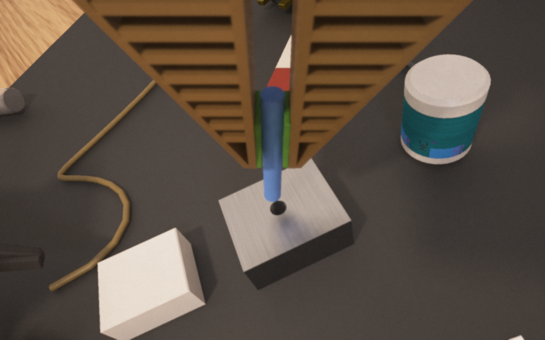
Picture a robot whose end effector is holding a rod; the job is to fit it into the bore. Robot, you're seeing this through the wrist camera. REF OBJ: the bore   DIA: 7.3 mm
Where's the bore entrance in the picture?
[278, 207]

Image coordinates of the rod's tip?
[272, 194]

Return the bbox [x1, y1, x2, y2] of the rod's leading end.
[264, 187, 280, 201]

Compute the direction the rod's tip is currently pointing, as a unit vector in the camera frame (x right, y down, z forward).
[0.00, 0.58, 0.81]

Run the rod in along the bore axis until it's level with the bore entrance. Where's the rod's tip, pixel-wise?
[277, 207]

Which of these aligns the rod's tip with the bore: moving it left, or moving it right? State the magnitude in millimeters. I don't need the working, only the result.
0 mm

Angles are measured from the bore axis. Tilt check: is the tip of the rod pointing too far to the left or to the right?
left

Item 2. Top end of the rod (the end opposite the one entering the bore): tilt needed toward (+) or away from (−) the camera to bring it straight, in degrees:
-6°
